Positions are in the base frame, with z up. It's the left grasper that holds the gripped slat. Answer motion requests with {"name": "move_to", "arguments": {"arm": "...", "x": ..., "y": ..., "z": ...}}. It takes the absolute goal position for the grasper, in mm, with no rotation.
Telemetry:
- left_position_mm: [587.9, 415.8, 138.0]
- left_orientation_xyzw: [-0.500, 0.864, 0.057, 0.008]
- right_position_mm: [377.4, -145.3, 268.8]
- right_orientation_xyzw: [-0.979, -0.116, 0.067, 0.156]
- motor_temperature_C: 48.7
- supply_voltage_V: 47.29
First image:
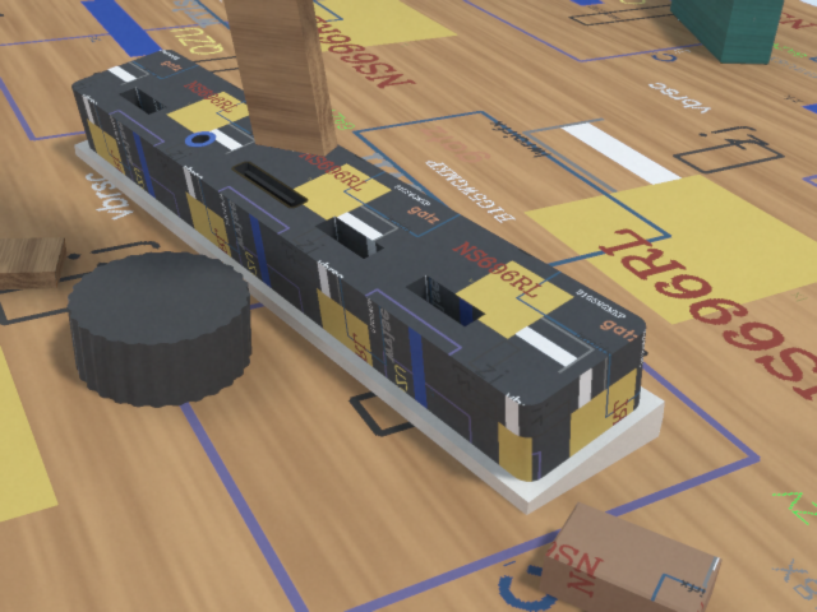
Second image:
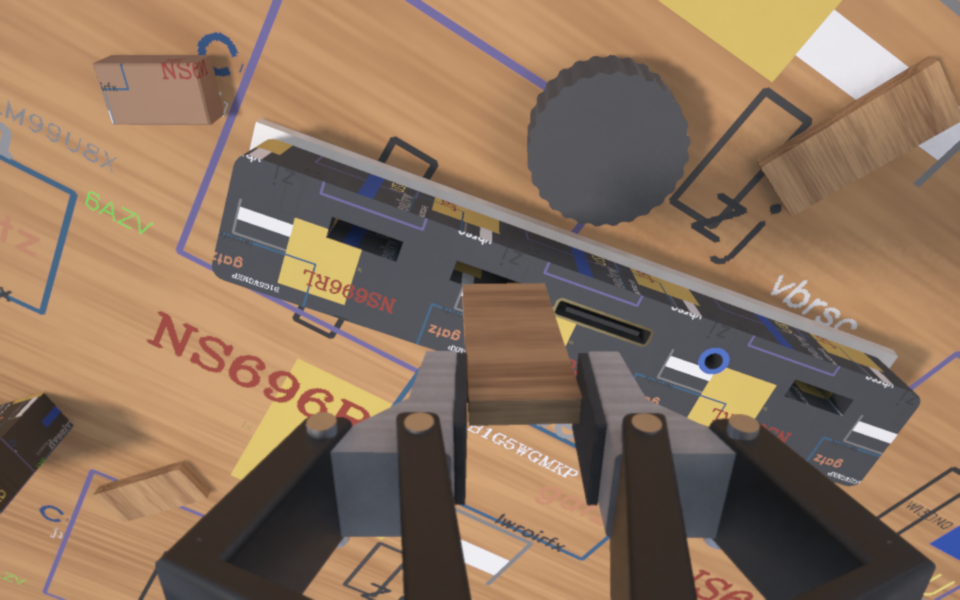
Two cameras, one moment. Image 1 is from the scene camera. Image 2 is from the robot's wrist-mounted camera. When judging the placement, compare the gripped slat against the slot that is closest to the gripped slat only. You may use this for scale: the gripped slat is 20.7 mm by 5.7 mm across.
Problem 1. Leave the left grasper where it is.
{"name": "move_to", "arguments": {"arm": "left", "x": 587.9, "y": 415.8, "z": 138.0}}

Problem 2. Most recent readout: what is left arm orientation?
[-0.500, 0.864, 0.057, 0.008]
